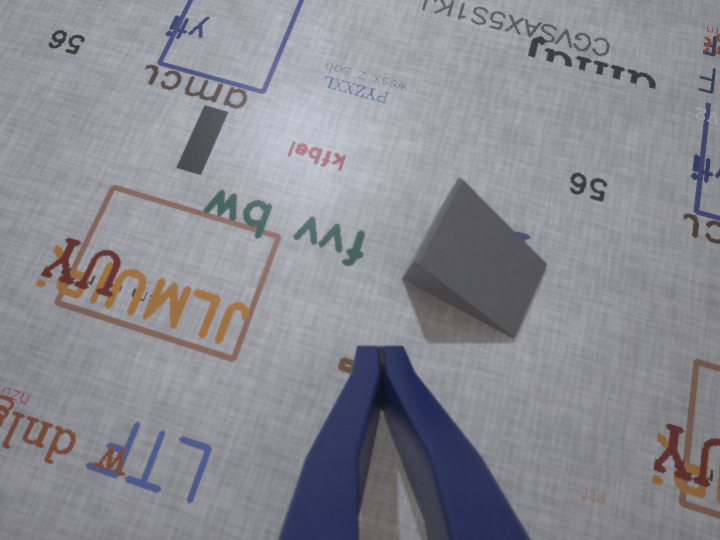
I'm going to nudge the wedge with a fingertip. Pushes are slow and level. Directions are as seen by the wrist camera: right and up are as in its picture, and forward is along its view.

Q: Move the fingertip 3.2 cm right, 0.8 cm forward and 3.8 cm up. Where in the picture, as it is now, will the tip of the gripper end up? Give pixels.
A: [447, 281]

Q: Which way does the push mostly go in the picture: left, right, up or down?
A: up

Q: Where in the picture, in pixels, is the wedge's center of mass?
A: [465, 257]

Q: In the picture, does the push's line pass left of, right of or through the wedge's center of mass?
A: Through it

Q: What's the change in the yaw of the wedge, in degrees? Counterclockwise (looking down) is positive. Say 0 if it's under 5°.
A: 0

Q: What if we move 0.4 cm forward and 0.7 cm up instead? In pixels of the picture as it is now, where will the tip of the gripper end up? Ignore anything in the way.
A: [379, 349]
